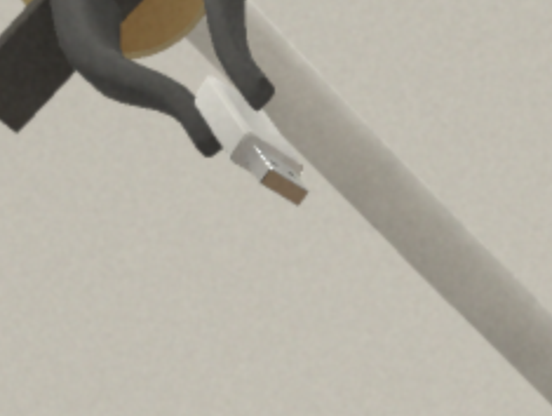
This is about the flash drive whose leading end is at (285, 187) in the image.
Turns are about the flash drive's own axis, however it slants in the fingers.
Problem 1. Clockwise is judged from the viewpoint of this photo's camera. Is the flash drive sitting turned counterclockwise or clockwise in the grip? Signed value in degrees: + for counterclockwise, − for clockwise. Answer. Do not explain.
12
